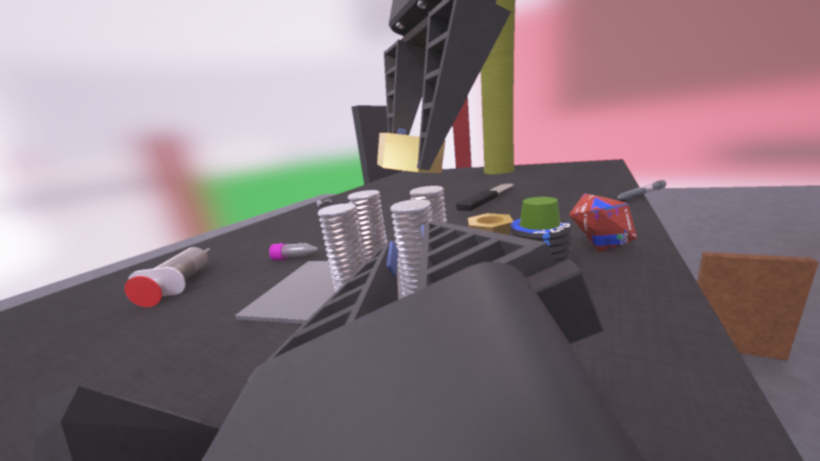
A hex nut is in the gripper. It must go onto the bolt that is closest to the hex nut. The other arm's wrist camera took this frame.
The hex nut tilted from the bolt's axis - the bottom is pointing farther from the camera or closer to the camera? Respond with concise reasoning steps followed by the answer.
If it were straight, the hex nut would be seen about 83° from end-on
It's seen about 86° from end-on
Its tail end leans 86 - 83 = 3° farther from the camera, so its bottom points closer to the camera
So: closer
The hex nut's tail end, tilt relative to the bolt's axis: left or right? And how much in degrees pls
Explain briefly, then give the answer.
Bottom at [408, 168]
20 mm back along its center line: [412, 137]
If it were straight, that would be at [405, 137]
The difference has a component of 6.9 px right
At about 1.56 px/mm, that's 6.9 / 1.56 = 4.4 mm
Its tail end leans asin(4.4 / 20) = 13° that way, so its bottom points left
So: 13 degrees right
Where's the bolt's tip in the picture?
[426, 189]
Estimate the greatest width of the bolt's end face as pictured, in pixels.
32
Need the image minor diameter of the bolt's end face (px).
6
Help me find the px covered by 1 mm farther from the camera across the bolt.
0.3
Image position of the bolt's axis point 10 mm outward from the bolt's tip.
[425, 174]
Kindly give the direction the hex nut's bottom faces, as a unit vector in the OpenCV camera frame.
[-0.11, 0.95, 0.28]
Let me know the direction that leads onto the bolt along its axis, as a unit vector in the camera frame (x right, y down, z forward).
[0.12, 0.94, 0.32]
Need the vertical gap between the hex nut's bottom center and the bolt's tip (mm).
15.7
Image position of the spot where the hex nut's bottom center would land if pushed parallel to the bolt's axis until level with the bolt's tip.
[411, 191]
